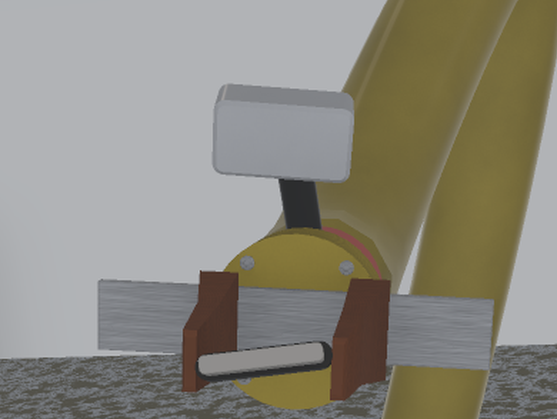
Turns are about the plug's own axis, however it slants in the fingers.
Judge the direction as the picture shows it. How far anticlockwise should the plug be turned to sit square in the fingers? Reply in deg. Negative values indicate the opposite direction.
-10
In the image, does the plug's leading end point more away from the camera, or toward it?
Toward
